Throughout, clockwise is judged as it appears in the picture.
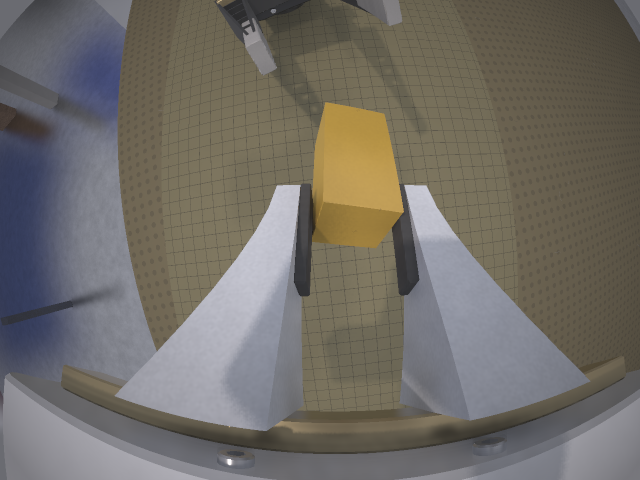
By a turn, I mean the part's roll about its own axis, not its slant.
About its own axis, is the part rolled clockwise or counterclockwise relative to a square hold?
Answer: Clockwise
